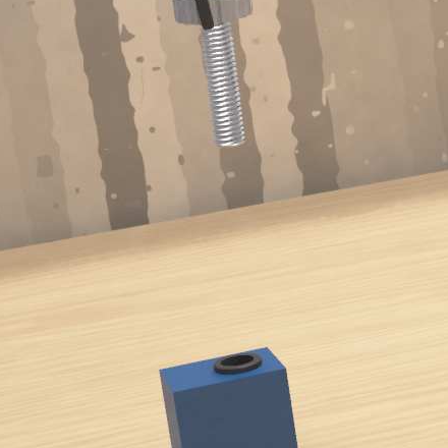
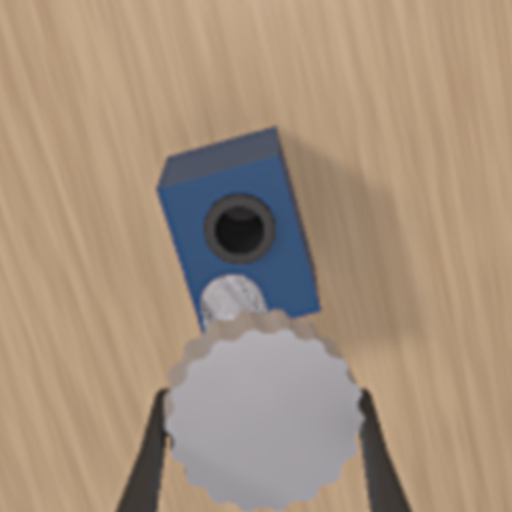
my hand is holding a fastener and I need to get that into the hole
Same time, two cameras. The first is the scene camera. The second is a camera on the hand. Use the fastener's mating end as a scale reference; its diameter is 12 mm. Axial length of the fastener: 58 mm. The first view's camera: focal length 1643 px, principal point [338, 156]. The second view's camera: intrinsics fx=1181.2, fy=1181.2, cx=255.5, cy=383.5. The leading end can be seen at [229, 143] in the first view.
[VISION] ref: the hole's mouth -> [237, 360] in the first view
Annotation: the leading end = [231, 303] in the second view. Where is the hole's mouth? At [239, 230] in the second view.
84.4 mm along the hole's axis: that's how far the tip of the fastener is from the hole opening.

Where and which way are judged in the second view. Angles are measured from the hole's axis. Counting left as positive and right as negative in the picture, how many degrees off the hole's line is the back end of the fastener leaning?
-6°
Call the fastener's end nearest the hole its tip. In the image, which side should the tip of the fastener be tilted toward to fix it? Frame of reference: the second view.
Right
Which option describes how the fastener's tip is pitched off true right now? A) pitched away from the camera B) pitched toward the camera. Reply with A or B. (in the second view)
A
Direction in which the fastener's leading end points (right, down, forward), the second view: [-0.11, -0.36, 0.93]
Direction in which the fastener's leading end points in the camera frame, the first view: [0.10, 0.95, 0.29]
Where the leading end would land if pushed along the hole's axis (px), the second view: [239, 194]
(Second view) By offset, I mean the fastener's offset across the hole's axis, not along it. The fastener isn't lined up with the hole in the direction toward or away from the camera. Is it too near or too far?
Too near
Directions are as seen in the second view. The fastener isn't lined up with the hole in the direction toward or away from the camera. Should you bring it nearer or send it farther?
Farther
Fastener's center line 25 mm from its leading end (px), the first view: [221, 79]
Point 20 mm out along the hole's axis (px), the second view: [238, 253]
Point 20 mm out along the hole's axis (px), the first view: [229, 310]
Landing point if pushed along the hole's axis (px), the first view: [262, 357]
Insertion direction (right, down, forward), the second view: [0.00, -0.39, 0.92]
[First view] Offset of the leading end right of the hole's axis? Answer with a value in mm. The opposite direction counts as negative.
+10
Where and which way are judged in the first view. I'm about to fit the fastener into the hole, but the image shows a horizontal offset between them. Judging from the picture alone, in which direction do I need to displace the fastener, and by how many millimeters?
Left, 10 mm.
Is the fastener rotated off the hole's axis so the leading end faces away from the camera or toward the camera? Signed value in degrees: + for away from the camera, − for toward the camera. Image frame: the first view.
+7
